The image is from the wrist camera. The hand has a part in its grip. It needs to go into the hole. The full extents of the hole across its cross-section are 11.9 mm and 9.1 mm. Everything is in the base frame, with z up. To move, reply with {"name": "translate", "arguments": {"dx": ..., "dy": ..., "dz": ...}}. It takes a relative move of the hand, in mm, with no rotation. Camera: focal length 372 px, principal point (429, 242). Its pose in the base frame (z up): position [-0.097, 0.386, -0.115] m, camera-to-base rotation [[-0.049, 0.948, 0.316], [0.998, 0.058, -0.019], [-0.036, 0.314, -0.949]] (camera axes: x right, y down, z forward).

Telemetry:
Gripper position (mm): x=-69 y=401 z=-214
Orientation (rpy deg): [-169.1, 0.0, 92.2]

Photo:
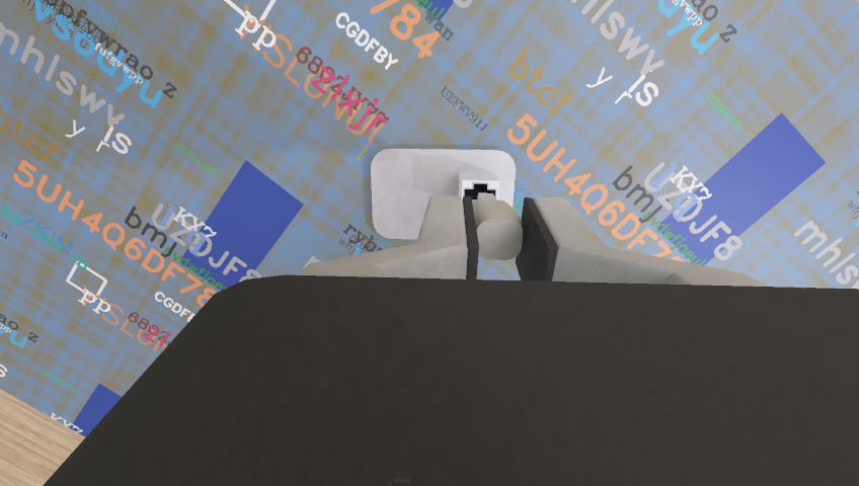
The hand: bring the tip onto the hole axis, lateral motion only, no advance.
{"name": "translate", "arguments": {"dx": 0, "dy": 0, "dz": 0}}
